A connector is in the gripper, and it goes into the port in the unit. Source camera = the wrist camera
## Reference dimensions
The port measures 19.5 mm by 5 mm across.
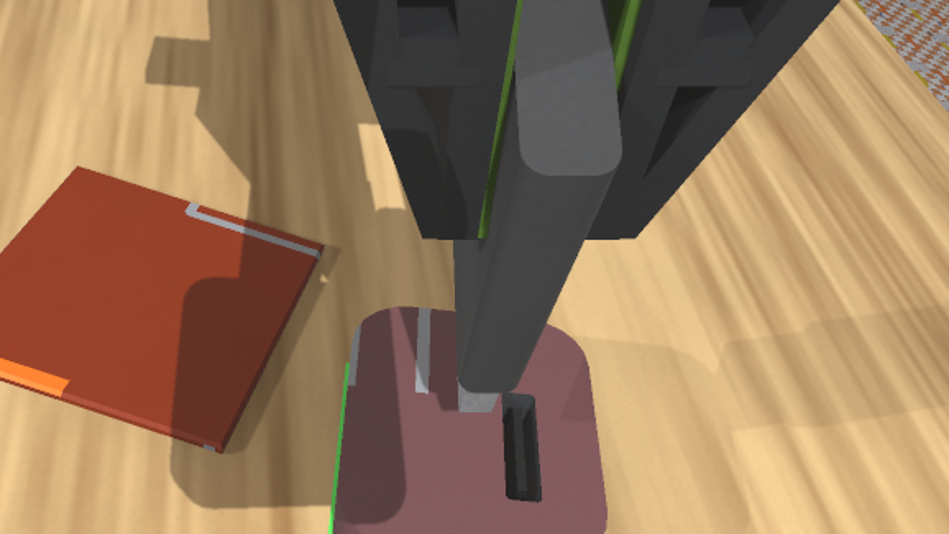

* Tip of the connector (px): [472, 345]
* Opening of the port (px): [521, 444]
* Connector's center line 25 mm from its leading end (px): [502, 244]
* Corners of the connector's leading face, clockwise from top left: [454, 281], [486, 281], [492, 413], [458, 413]
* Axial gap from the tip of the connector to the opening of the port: 13.8 mm
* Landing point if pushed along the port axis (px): [455, 414]
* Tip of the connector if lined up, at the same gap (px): [545, 377]
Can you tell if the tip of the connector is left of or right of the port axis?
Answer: Left
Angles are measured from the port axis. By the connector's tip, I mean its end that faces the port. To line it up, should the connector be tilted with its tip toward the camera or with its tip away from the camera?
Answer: Tilt it 21° with its tip toward the camera.
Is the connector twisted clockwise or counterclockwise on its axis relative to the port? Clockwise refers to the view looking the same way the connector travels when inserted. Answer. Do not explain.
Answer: Counterclockwise
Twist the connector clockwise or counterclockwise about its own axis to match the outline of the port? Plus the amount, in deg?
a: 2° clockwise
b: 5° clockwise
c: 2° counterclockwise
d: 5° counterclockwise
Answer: b
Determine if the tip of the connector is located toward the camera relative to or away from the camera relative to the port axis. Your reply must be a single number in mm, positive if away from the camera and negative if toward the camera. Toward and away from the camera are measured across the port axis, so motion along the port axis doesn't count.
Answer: 2.0
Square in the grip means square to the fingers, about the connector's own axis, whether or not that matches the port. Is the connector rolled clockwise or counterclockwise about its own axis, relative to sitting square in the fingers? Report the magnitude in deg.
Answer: 0°
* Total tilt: 21°
